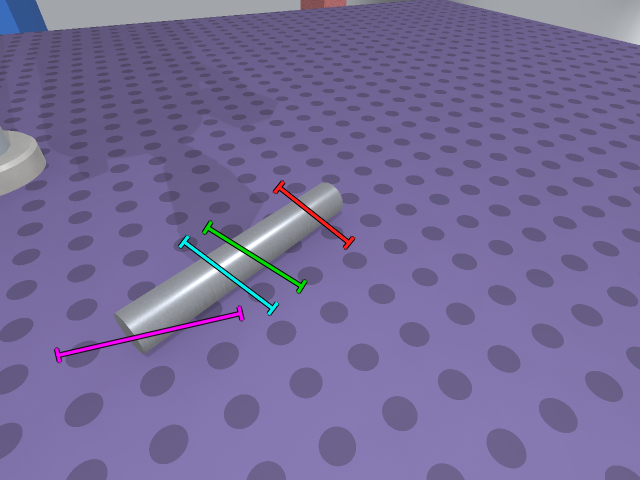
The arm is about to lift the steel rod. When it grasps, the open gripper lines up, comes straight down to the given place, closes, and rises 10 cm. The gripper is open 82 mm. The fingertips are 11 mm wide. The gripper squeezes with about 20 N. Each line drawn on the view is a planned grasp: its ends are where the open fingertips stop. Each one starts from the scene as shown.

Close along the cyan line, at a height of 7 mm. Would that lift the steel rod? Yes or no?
Yes

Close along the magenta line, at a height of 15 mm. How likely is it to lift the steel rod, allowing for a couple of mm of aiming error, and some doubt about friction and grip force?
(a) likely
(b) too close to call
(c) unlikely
c

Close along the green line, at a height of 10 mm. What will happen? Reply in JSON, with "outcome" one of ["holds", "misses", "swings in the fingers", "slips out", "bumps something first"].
{"outcome": "holds"}
